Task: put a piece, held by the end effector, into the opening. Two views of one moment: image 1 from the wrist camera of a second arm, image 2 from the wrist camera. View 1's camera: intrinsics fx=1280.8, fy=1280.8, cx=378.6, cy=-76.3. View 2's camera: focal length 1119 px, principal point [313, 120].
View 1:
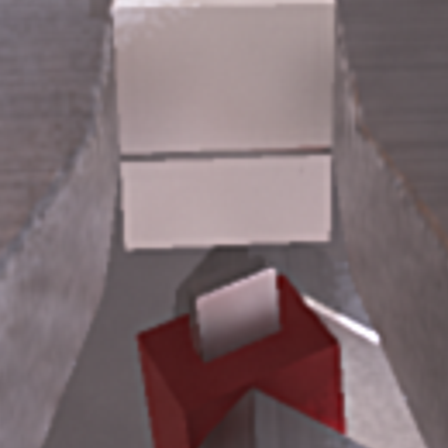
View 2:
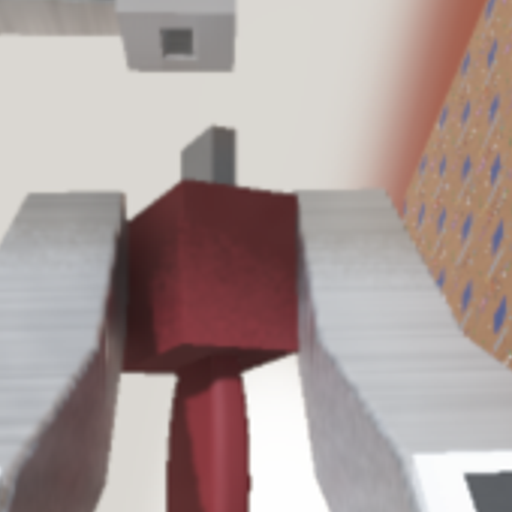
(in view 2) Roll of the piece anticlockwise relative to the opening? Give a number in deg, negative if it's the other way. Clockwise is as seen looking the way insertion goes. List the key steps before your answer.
Across its leading end, its midline runs from [196, 137] to [219, 141]
Matched to the opening, that would run from [195, 139] to [220, 139]
So it's rolled about 24° clockwise
Final answer: -24
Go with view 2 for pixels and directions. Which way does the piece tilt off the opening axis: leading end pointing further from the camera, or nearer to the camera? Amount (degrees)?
further, 5 degrees
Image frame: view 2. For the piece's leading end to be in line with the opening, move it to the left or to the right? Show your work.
Leading end at [207, 139], opening at [179, 44]
Gap along the axis ≈ 10.6 mm
Pushed straight in, it lands at [208, 44]
Its miss has a component of 29.8 px to the right
Scale that way ≈ 9.35 px/mm
Offset = 29.8 / 9.35 = 3.2 mm
Final answer: left
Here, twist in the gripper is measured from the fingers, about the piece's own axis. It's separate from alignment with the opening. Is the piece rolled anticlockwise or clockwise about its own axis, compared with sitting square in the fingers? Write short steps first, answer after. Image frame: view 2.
Across its leading end, its midline runs from [196, 137] to [219, 141]
Square in the fingers, that would run from [195, 139] to [220, 139]
So it's rolled about 24° clockwise
Final answer: clockwise
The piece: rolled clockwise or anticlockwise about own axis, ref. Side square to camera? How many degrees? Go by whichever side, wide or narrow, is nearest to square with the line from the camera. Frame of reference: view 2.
clockwise, 24 degrees
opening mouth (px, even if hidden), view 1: [227, 203]
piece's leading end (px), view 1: [229, 275]
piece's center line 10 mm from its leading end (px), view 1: [239, 355]
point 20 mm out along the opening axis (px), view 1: [230, 375]
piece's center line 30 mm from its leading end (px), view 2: [207, 434]
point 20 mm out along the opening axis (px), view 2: [175, 227]
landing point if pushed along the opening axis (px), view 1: [228, 183]
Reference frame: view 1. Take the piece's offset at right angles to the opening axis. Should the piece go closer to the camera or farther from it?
Closer
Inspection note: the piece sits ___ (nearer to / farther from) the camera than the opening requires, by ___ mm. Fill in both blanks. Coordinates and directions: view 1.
Farther from, 3.2 mm
